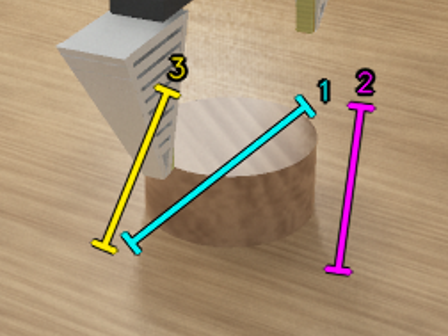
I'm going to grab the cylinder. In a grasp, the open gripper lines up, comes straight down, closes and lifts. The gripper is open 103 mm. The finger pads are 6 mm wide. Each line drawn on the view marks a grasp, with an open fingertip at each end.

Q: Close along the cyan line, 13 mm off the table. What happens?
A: It's held firmly, and lifts cleanly.
